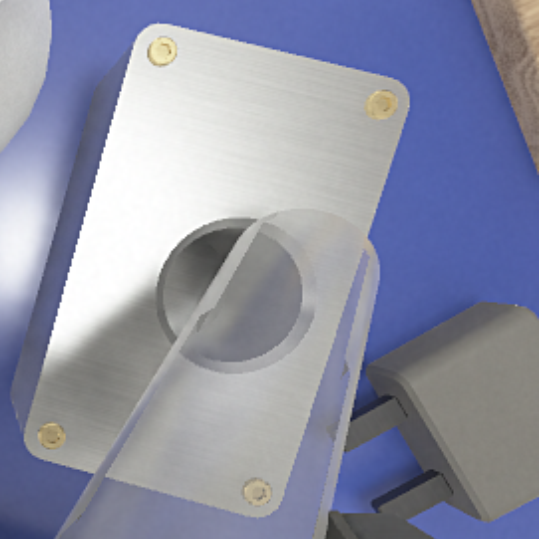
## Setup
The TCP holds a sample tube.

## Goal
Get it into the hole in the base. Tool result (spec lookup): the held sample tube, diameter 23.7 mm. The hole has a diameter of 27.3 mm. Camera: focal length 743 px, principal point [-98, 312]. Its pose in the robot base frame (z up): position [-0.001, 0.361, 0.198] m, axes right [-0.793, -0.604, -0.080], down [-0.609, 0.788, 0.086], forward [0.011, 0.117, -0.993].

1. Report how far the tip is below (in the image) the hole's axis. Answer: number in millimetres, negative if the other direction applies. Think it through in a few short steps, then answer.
Tip at [301, 270], hole at [235, 296]
Gap along the axis ≈ 15.6 mm
Pushed straight in, it lands at [265, 267]
Its miss has a component of 31.9 px toward the top of the picture
Scale that way ≈ 5.05 px/mm
Offset = 31.9 / 5.05 = 6.3 mm
So: -6.3
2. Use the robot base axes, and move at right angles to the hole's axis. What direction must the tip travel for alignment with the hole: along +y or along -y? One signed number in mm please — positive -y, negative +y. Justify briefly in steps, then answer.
Move toward the bottom of the picture ≈ 6.3 mm, along [-0.51, 0.86, 0.00]
Move to the far side ≈ -4.8 mm, along [-0.86, -0.51, 0.00]
y: 6.3 × 0.86 + -4.8 × -0.51 = 7.9 mm
So: -7.9
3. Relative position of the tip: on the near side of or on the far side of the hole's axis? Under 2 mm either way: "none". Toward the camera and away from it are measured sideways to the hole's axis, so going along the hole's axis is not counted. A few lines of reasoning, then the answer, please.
Tip at [301, 270], hole at [235, 296]
Gap along the axis ≈ 15.6 mm
Pushed straight in, it lands at [265, 267]
Its miss has a component of 25.1 px to the far side
Scale that way ≈ 5.17 px/mm
Offset = 25.1 / 5.17 = 4.9 mm
So: Far side
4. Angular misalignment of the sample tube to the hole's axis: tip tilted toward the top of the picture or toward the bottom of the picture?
Up
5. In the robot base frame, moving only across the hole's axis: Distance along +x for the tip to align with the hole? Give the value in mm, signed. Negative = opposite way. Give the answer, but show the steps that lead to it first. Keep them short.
Move toward the bottom of the picture ≈ 6.3 mm, along [-0.51, 0.86, 0.00]
Move to the far side ≈ -4.8 mm, along [-0.86, -0.51, 0.00]
x: 6.3 × -0.51 + -4.8 × -0.86 = 0.9 mm
So: 0.9
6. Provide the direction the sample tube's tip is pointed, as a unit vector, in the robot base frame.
[-0.16, -0.59, -0.79]
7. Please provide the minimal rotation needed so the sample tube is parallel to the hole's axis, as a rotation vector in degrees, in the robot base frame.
[36, -10, 0]
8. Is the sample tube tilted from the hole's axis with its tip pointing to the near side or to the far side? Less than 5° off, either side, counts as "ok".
Far side
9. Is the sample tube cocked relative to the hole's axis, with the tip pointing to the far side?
Yes
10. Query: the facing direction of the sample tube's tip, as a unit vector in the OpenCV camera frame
[0.55, -0.43, 0.72]
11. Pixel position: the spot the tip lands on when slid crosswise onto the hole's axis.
[267, 301]
